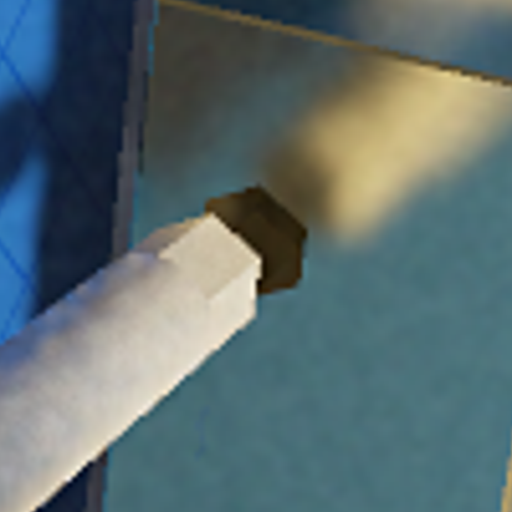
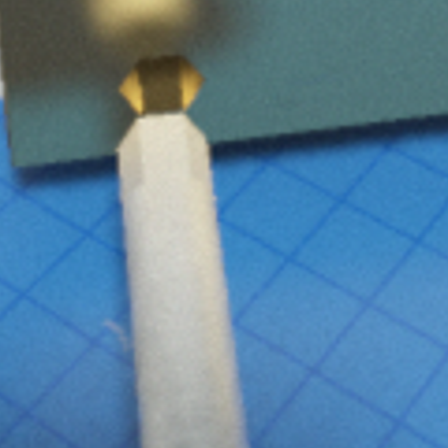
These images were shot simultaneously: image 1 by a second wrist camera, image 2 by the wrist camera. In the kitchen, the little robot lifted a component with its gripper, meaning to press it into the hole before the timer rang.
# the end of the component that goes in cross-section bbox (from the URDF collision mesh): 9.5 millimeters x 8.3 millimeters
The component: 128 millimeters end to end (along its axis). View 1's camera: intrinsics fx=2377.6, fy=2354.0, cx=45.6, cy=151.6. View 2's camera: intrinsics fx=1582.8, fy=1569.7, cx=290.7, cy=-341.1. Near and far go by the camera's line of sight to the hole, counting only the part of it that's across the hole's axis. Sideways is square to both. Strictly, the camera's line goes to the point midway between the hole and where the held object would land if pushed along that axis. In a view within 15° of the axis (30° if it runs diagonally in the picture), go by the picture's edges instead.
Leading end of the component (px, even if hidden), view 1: (207, 270)
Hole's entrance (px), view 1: (252, 243)
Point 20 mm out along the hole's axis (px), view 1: (139, 338)
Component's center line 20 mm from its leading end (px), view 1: (87, 367)
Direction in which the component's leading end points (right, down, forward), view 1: [0.46, -0.29, 0.84]
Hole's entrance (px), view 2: (162, 84)
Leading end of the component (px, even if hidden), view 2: (161, 140)
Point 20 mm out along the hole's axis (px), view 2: (182, 218)
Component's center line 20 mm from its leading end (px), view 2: (177, 286)
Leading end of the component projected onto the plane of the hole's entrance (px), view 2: (153, 85)
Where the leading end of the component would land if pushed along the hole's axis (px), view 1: (254, 231)
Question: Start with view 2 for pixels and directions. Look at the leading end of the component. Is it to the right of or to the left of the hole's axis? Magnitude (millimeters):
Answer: 1 mm left
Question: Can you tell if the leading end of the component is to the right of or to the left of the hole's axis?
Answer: Left
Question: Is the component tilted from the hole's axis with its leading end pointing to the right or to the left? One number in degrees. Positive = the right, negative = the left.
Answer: 1
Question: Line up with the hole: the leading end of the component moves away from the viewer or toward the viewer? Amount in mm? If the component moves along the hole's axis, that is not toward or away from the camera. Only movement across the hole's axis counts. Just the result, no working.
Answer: 0 mm
